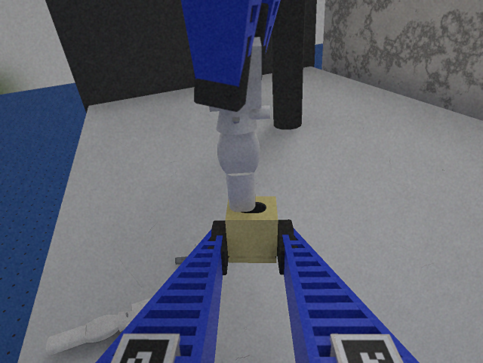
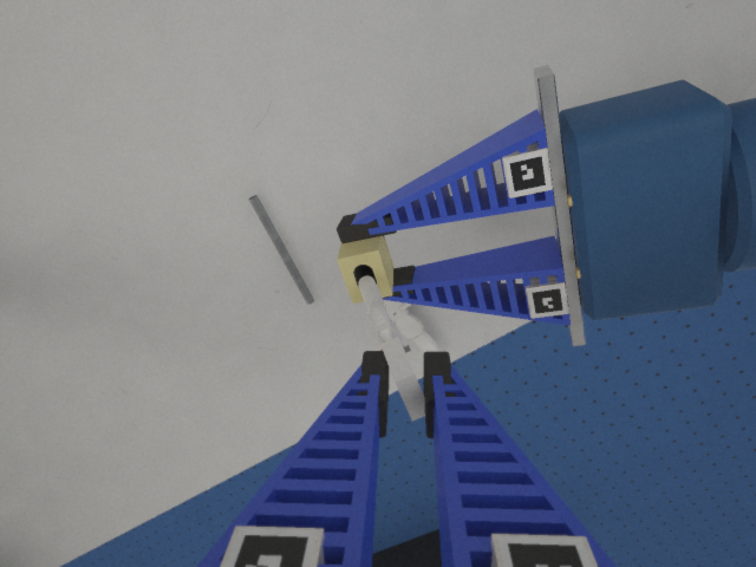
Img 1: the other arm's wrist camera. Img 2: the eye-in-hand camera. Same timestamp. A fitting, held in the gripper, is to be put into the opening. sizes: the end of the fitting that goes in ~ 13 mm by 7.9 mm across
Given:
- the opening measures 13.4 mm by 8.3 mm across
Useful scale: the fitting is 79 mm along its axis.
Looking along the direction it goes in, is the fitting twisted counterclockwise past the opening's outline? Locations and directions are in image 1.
Yes.
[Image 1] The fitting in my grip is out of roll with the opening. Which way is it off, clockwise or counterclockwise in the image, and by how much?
Counterclockwise, by 4°.
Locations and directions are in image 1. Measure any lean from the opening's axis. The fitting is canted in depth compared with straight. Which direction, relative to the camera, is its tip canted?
Away from the camera
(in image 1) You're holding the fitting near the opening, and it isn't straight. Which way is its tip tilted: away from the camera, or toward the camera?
away
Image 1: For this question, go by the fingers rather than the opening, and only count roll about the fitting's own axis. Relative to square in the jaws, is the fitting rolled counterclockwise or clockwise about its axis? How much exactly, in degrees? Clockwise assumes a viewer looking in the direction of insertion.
counterclockwise, 18°
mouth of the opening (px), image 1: (251, 207)
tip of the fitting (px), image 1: (242, 205)
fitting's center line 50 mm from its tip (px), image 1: (236, 122)
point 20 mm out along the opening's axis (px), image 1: (250, 172)
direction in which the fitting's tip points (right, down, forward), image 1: [0.05, 0.69, 0.72]
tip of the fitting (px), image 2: (368, 287)
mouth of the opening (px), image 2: (365, 277)
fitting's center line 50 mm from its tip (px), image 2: (392, 347)
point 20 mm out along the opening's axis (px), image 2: (361, 301)
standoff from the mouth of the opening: 1.2 mm
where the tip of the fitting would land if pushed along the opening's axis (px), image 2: (368, 286)
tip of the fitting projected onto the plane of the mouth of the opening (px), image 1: (242, 207)
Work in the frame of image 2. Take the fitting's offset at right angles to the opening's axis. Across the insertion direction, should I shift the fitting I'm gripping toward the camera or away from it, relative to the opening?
I should shift it toward the camera.
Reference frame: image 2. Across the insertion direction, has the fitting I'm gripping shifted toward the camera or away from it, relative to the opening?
It has shifted away from the camera.
